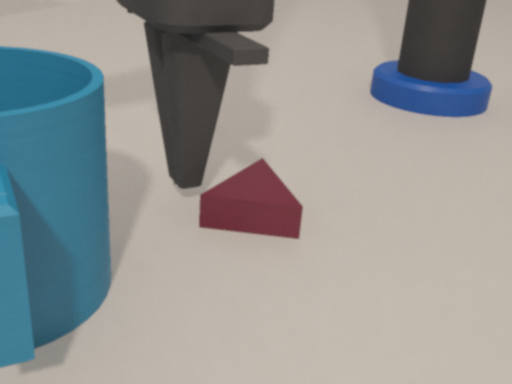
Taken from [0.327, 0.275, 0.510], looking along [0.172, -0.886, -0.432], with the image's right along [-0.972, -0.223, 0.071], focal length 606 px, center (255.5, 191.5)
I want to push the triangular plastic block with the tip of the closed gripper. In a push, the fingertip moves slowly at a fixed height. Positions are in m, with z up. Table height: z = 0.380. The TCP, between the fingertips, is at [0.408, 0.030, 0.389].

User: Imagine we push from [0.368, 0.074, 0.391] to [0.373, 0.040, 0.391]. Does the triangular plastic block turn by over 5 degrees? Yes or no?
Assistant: No
